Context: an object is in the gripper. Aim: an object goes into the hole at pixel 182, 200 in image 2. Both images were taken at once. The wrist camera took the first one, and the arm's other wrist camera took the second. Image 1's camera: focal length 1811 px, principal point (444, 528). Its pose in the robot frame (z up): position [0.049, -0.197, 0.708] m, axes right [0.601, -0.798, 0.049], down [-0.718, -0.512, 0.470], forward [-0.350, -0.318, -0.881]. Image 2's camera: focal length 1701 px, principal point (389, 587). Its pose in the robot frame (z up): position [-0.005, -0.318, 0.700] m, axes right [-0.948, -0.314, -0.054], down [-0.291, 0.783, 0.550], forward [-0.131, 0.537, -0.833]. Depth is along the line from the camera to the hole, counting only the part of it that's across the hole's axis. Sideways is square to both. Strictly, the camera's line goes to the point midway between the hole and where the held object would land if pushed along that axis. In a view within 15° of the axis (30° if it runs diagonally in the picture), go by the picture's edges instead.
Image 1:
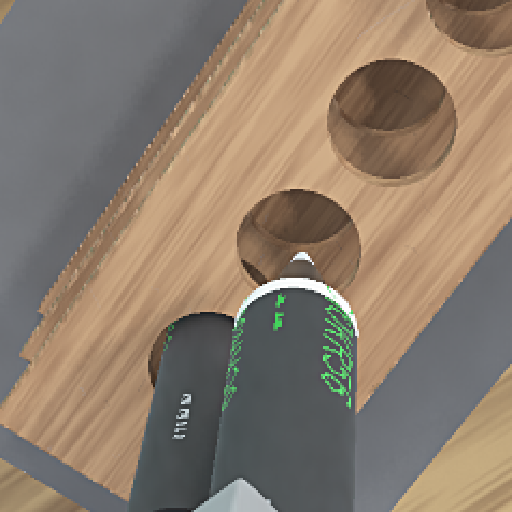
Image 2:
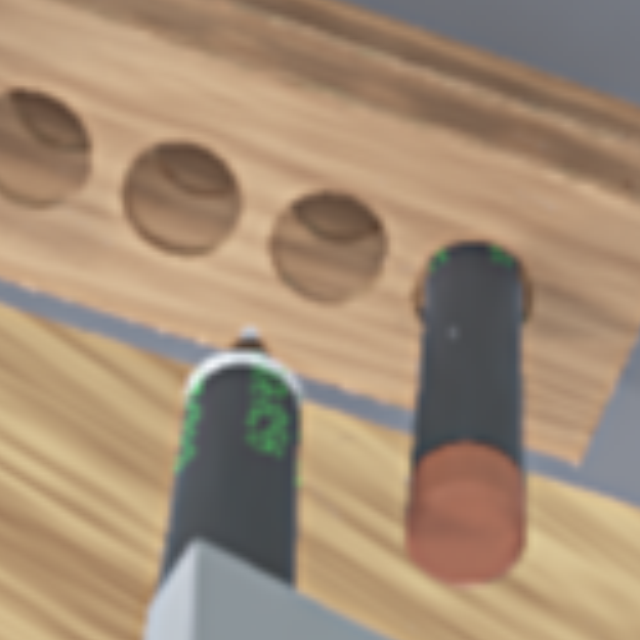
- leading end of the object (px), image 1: (302, 256)
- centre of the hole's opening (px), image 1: (392, 124)
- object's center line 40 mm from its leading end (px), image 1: (286, 444)
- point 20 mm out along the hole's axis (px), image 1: (396, 175)
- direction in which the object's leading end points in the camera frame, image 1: [-0.03, -0.54, 0.84]
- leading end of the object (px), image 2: (250, 332)
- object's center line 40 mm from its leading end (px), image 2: (234, 509)
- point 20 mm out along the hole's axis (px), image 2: (154, 263)
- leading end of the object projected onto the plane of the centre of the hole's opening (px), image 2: (272, 256)
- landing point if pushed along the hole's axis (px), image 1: (306, 192)

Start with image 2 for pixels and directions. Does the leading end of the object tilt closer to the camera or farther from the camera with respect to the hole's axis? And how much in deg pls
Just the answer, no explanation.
farther, 2°

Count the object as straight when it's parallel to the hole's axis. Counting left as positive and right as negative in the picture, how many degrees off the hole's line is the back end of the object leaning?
-4°

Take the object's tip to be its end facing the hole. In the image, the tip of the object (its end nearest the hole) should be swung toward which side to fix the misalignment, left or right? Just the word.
right

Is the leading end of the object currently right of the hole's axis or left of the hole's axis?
right

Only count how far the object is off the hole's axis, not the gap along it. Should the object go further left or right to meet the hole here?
left

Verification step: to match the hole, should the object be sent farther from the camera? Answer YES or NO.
NO

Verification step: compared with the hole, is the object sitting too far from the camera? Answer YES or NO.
YES
